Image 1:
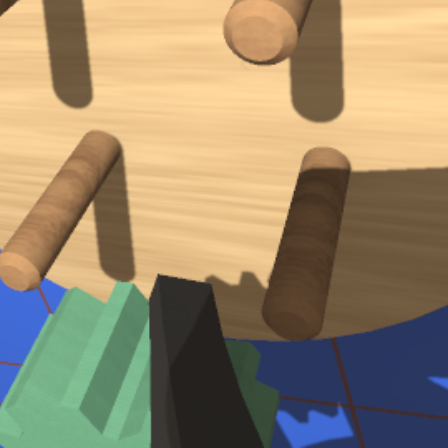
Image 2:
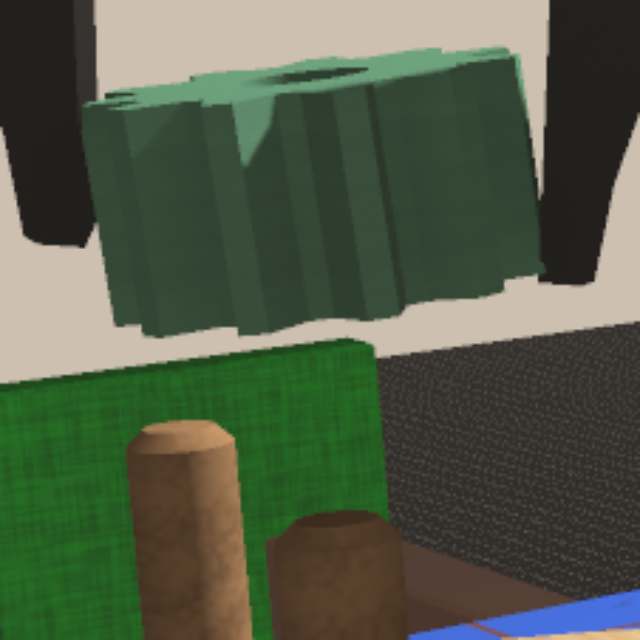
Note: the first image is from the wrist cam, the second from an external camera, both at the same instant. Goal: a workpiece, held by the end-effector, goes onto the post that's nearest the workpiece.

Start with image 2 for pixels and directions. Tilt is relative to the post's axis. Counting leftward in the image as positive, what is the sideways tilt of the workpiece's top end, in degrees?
3.9°

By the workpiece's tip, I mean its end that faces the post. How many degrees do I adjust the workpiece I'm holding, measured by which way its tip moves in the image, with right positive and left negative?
-3.9°

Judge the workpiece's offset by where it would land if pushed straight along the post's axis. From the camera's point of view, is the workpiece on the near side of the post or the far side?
The far side.

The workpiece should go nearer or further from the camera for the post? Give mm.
Nearer, 16 mm.

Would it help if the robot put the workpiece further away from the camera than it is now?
No

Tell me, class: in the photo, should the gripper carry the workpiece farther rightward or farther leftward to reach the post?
It should carry it farther leftward.

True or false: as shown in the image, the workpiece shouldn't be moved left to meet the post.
False

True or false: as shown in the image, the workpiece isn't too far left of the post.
True
